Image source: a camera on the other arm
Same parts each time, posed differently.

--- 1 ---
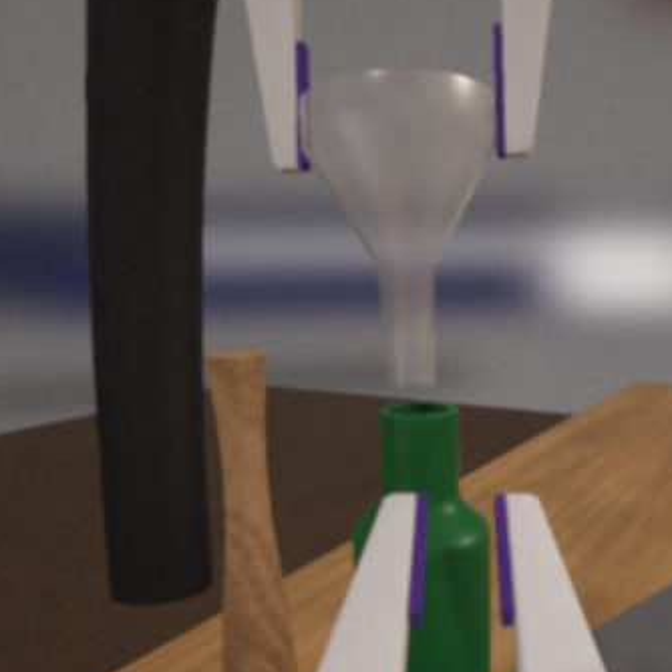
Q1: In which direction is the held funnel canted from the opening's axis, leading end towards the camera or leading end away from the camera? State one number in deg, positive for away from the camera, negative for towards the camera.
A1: -7

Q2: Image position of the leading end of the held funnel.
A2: (411, 386)

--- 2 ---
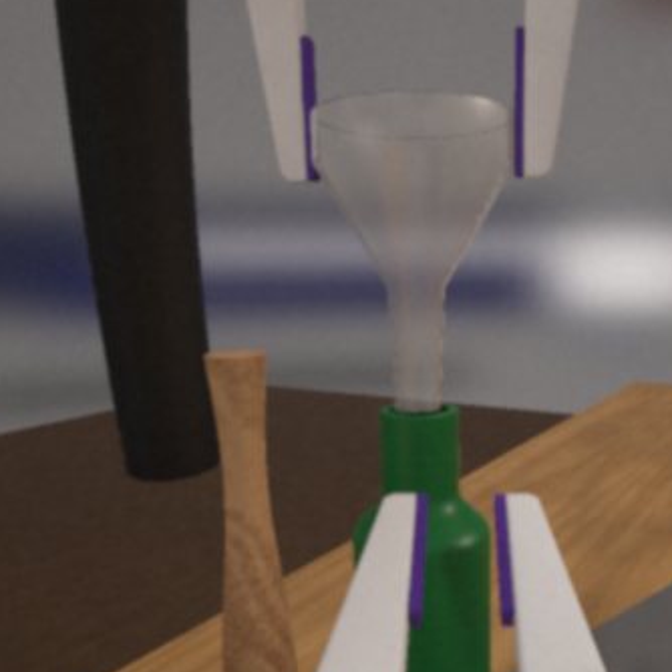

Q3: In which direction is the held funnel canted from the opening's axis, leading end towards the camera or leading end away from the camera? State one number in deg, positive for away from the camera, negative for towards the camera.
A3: -3

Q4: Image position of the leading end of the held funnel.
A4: (417, 408)

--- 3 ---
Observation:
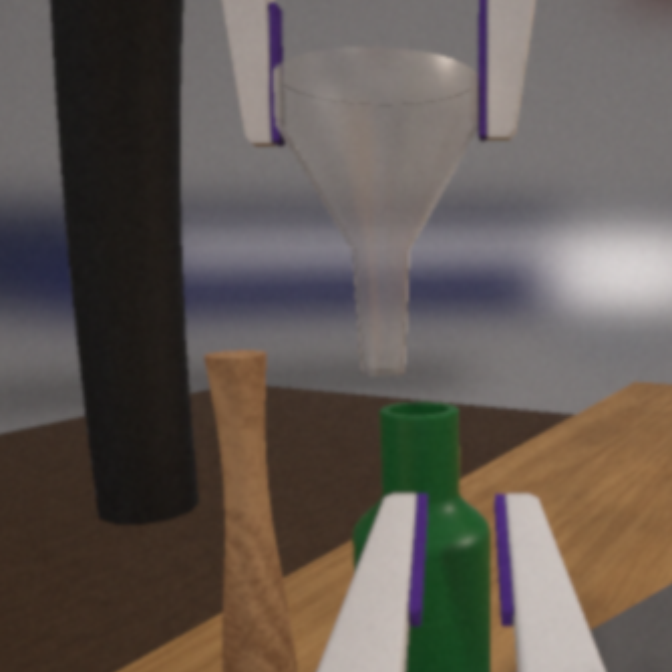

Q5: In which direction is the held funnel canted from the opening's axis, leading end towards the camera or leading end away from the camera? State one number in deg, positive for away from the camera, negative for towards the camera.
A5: -3

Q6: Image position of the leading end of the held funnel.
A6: (383, 373)

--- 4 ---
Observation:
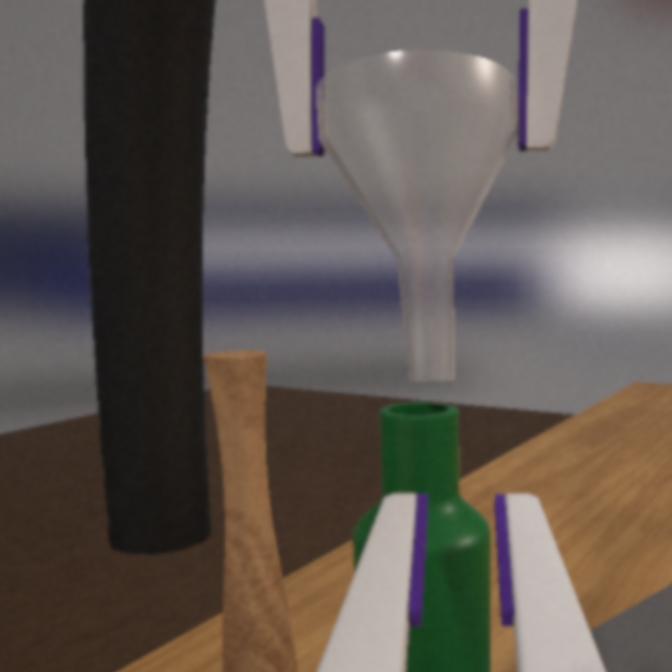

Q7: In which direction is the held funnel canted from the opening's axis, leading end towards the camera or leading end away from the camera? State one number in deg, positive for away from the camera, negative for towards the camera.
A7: -9

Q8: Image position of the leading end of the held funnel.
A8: (431, 380)

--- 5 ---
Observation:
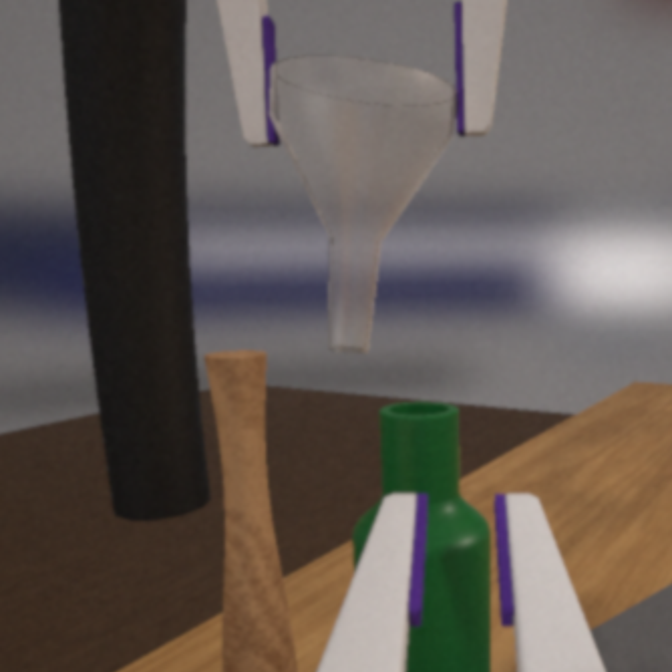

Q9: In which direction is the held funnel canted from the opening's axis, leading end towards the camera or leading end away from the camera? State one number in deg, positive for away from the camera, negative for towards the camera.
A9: -1

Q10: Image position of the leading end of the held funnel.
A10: (348, 350)

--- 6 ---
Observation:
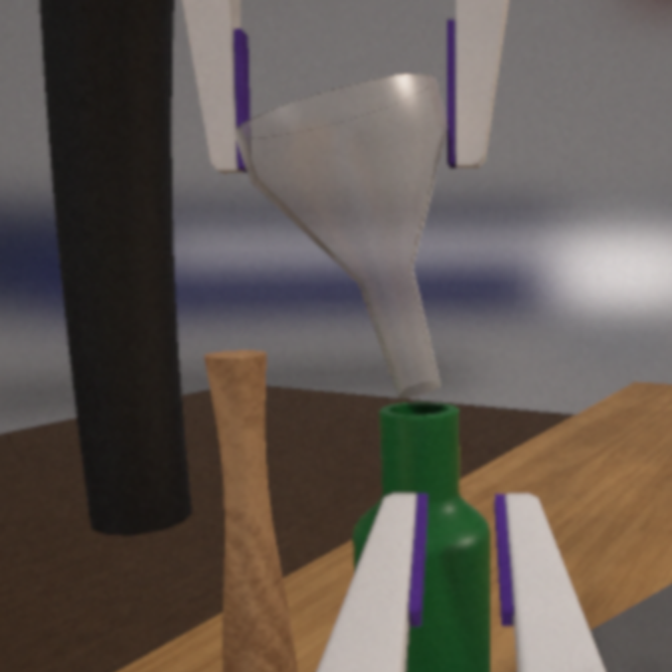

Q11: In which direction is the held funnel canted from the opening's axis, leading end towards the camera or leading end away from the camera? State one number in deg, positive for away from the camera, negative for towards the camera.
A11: 2

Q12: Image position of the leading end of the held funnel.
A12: (419, 390)

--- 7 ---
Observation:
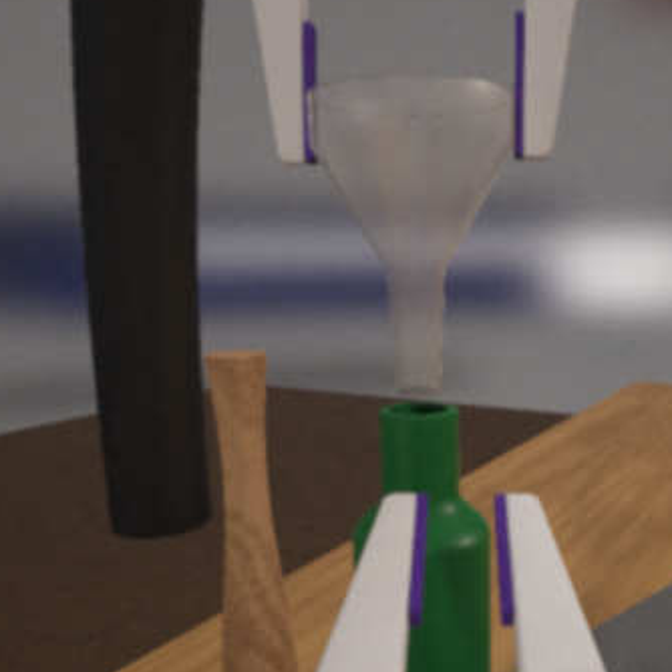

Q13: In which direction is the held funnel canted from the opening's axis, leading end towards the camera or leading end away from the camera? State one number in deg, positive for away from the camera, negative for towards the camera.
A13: 0

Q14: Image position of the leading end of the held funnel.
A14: (418, 392)

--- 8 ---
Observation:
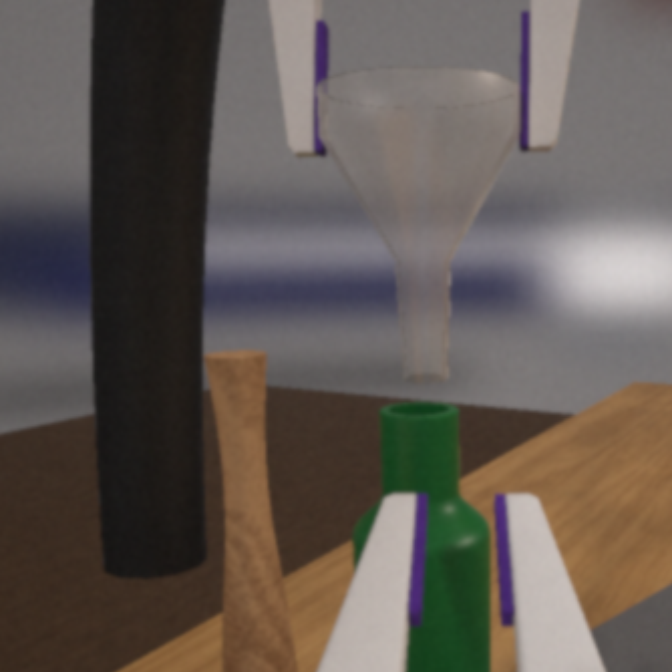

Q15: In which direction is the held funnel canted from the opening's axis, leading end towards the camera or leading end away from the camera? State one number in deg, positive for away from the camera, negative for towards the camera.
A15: 0

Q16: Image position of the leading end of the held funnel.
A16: (425, 379)
